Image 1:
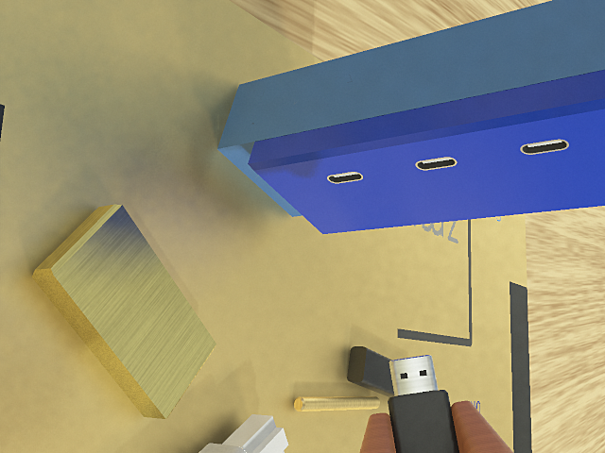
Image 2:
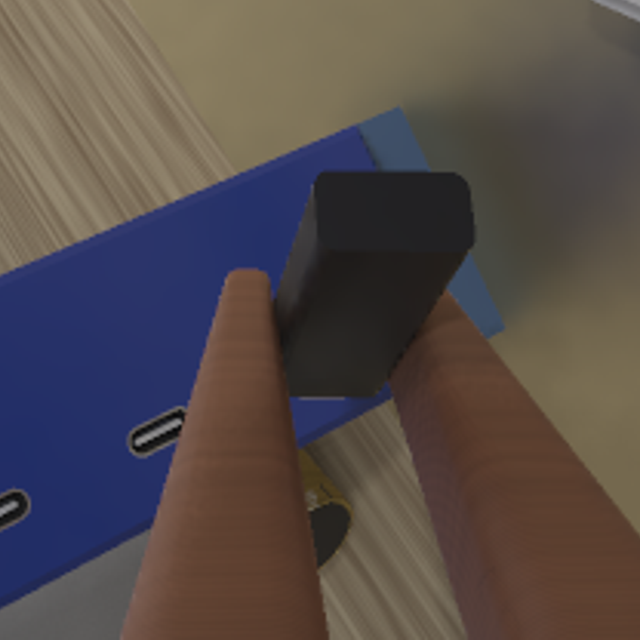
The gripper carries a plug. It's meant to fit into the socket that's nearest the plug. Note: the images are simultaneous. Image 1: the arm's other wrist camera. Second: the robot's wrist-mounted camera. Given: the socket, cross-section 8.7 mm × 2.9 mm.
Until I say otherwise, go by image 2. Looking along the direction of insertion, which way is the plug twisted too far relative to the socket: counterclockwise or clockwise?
clockwise
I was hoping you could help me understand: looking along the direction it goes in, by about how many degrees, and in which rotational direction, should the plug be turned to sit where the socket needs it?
27° counterclockwise
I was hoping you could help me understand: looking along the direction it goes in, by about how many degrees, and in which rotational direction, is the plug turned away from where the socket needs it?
27° clockwise
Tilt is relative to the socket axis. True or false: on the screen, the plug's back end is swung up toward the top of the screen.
True
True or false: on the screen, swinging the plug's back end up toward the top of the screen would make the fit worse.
True
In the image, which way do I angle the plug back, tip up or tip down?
Tip up
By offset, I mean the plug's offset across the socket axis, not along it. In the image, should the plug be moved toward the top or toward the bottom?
Bottom
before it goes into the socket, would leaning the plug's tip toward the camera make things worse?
no
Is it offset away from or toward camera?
Toward
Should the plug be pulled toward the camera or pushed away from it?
pushed
